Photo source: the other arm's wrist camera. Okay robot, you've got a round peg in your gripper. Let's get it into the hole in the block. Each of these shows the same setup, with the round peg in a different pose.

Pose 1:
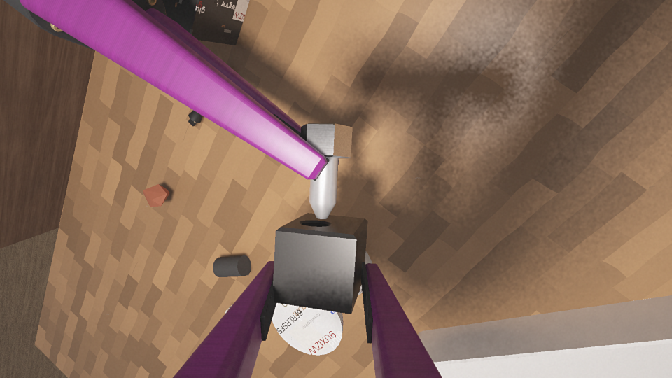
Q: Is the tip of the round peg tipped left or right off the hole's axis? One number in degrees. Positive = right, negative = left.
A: 1
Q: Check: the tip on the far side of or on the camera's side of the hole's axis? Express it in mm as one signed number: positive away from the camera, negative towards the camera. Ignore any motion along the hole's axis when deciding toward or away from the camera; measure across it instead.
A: 1.7
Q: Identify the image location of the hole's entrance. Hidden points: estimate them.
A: (315,223)
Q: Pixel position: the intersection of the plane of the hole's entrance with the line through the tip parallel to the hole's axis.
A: (321,222)
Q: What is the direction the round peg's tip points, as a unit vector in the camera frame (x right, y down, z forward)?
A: [-0.05, 1.00, 0.05]

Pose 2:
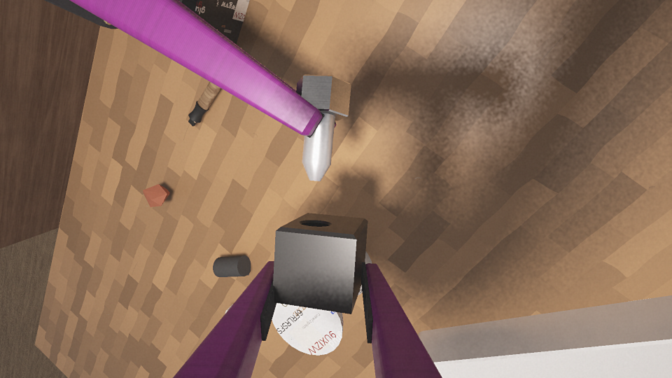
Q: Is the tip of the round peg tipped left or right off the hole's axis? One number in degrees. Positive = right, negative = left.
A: -2
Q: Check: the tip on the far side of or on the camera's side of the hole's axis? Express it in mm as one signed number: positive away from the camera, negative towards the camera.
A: -6.5
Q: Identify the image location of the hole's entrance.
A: (315,223)
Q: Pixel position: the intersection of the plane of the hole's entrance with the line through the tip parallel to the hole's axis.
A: (312,226)
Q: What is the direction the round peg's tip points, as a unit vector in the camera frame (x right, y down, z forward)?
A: [-0.09, 1.00, 0.01]

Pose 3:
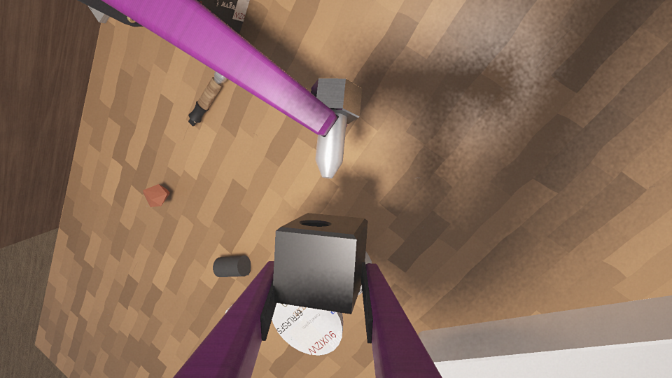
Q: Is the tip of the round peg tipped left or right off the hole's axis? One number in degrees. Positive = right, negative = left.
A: -3
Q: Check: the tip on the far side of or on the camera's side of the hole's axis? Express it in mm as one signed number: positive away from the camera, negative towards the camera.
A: -1.1
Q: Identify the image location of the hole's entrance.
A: (315,223)
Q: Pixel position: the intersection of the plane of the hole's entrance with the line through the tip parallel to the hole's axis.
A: (324,224)
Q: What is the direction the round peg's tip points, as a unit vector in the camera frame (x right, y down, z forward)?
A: [-0.10, 0.99, -0.10]

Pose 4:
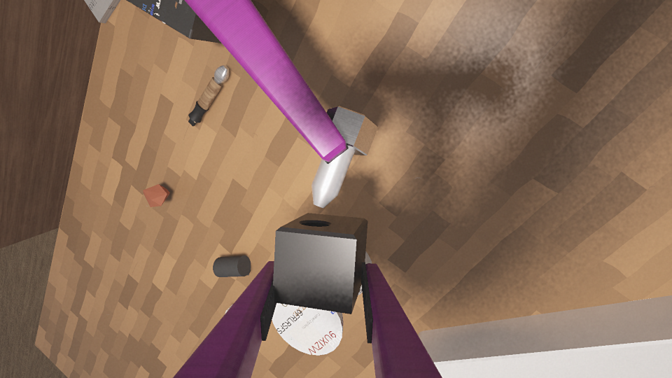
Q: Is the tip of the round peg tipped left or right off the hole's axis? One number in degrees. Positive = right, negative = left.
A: -18
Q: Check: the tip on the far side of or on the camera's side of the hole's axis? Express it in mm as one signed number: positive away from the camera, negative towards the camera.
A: -4.6
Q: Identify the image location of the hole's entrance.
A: (315,223)
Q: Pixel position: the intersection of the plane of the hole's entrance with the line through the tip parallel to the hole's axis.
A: (317,225)
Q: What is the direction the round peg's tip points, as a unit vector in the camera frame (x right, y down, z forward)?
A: [-0.36, 0.93, -0.03]
